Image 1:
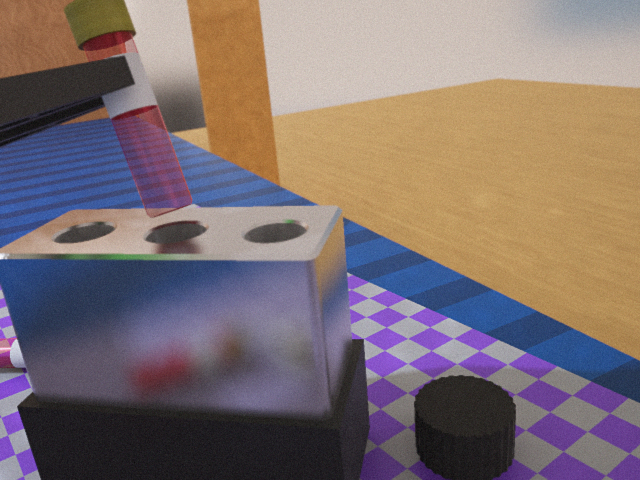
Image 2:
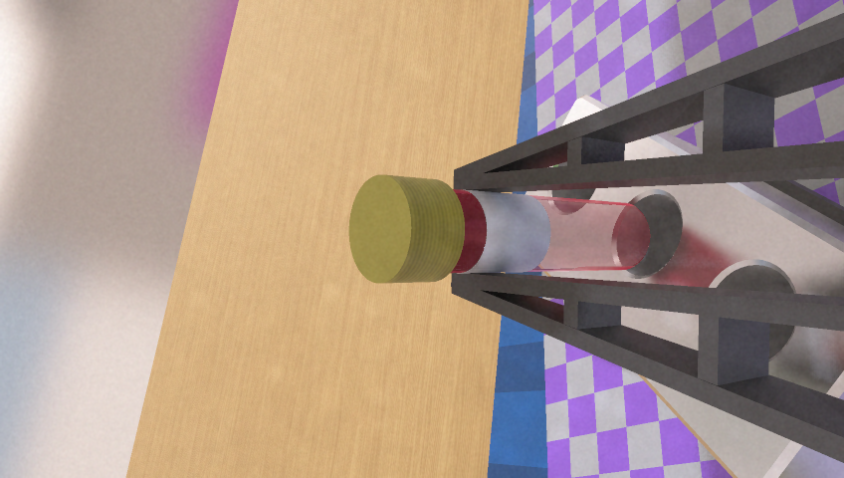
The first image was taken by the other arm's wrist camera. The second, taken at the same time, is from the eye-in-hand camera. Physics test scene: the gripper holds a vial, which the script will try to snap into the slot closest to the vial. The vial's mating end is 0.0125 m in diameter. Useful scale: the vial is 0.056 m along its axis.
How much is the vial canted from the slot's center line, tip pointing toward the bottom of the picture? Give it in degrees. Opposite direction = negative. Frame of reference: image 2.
-11

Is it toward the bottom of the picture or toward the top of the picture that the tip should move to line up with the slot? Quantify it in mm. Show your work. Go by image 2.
Tip at (624, 236), slot at (645, 233)
Gap along the axis ≈ 5.3 mm
Pushed straight in, it lands at (644, 243)
Its miss has a component of 9.7 px toward the bottom of the picture
Scale that way ≈ 5.3 px/mm
Offset = 9.7 / 5.3 = 1.8 mm
So: 1.8 mm up

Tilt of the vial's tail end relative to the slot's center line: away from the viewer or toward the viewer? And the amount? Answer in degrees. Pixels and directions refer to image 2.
13 deg toward

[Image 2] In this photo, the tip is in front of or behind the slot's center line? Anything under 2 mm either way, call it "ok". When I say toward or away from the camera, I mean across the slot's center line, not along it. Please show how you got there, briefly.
Image 2: tip at (624, 236), slot at (645, 233)
Image 1: tip at (171, 210), slot at (175, 231)
Let g be the gap along the axis, d the offset away from image 2's camera, and s the offset downward in image 2
s ≈ 1.8 mm
In image 2 it looks 3.3 mm out along the axis: 0.73 g + 0.69 d - 0.01 s = 3.3
In image 1 it looks 5.6 mm out along the axis: 0.95 g - 0.08 d + 0.3 s = 5.6
Solving: g = 5.3 mm, d = -0.8 mm
So: ok

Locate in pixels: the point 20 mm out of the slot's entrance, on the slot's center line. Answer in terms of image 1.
(162, 158)

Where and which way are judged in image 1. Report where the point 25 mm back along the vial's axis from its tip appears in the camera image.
(137, 121)

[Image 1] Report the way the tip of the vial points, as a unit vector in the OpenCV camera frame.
[0.31, 0.94, 0.17]

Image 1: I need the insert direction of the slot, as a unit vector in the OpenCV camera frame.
[0.09, 0.93, 0.36]

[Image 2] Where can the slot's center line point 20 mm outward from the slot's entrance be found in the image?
(565, 204)

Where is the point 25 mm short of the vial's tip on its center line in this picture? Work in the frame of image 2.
(531, 233)

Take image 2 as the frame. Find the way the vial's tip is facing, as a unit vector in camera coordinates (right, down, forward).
[0.78, 0.02, 0.62]

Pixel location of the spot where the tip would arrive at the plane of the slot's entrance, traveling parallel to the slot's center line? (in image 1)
(174, 229)

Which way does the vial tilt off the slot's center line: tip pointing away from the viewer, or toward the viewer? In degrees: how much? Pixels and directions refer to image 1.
14 deg toward

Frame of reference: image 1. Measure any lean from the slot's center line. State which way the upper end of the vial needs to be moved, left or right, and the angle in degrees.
Right, 10 degrees

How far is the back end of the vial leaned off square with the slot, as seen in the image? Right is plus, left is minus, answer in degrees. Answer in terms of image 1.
-10°
